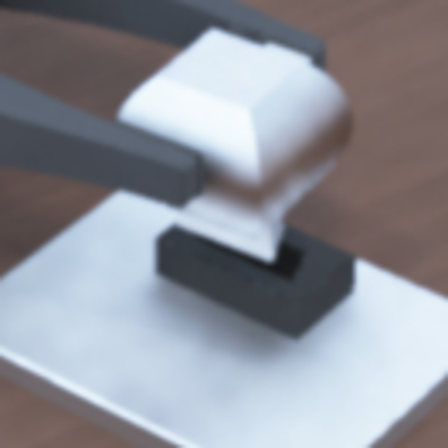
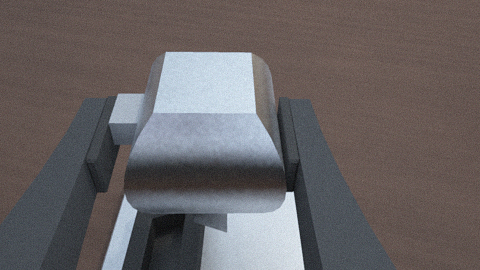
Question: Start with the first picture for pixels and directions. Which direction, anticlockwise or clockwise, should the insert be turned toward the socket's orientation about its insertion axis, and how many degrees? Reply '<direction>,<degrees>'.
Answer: clockwise,3

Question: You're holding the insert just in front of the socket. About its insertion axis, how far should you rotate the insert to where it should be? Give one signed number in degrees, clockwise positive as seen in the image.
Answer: +3°

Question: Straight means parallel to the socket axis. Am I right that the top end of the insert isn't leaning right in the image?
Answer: Yes

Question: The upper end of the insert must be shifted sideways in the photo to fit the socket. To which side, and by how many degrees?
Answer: Right, 3°

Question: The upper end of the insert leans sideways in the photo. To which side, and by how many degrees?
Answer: Left, 3°

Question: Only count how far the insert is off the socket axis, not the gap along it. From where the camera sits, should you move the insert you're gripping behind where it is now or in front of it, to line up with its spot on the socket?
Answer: Behind

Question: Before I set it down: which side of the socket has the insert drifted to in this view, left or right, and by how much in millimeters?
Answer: Left, 4 millimeters
